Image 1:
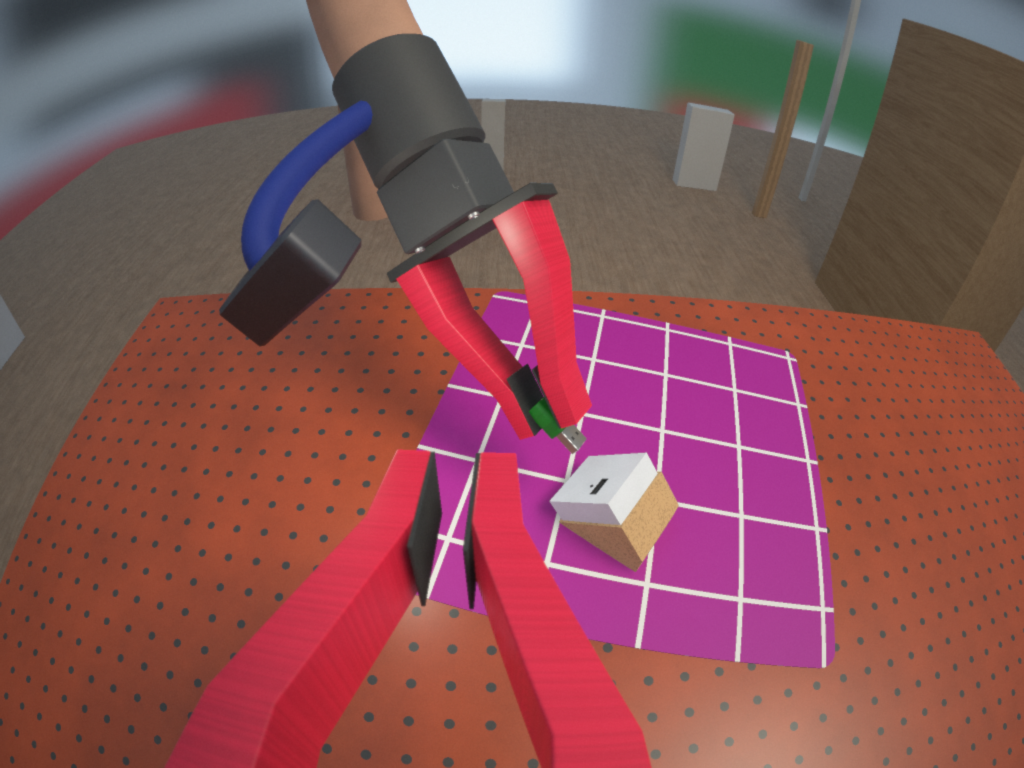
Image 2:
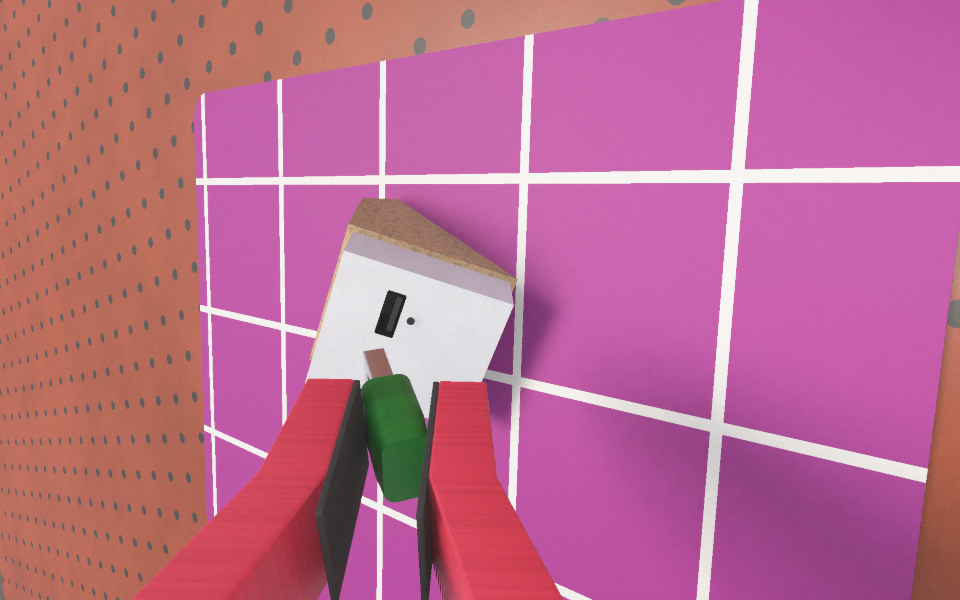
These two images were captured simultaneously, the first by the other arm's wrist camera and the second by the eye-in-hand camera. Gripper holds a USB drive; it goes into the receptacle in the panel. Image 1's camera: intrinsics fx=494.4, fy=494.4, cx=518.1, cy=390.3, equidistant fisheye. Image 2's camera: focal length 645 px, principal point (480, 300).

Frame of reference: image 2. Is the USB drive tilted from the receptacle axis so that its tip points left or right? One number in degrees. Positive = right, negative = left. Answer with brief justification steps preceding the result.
Tip at (374, 372)
20 mm back along its center line: (395, 434)
If it were straight, that would be at (361, 427)
The difference has a component of 34.5 px right
At about 5.42 px/mm, that's 34.5 / 5.42 = 6.4 mm
Its tail end leans asin(6.4 / 20) = 19° that way, so its tip points left
So: -19

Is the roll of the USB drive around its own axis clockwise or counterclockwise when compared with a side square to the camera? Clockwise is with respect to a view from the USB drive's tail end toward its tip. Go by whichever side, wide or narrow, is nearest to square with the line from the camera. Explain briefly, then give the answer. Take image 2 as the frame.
Across its tip, its midline runs from (364, 373) to (385, 370)
Square to the camera, that would run from (364, 375) to (385, 368)
So it's rolled about 11° clockwise
So: Clockwise

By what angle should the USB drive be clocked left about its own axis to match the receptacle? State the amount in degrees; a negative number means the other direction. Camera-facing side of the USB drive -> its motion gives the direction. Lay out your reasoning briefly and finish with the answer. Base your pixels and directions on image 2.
Across its tip, its midline runs from (364, 373) to (385, 370)
Matched to the receptacle, that would run from (364, 370) to (384, 373)
So it's rolled about 19° left
So: -19

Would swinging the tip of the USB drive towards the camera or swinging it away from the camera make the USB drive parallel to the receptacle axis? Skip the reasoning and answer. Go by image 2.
Away

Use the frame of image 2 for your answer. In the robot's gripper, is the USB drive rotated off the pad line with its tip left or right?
Left

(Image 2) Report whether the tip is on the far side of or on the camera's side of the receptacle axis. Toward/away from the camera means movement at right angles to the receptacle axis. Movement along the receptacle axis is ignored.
Far side

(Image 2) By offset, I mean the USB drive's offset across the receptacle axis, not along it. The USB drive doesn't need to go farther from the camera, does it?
No, it doesn't.
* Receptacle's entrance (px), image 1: (599, 486)
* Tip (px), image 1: (579, 446)
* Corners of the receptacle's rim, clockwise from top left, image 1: (602, 478), (608, 478), (595, 494), (589, 494)
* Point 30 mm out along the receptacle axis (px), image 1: (570, 439)
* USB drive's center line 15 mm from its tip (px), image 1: (559, 424)
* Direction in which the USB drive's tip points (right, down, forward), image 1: [0.67, 0.74, -0.03]
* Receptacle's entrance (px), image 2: (390, 314)
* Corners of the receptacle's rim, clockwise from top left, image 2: (388, 289), (407, 295), (392, 338), (373, 332)
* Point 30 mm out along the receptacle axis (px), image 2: (375, 378)
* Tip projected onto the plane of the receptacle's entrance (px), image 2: (386, 322)
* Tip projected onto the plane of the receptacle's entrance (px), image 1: (601, 483)

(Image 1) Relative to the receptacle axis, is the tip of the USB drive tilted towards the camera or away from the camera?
Towards
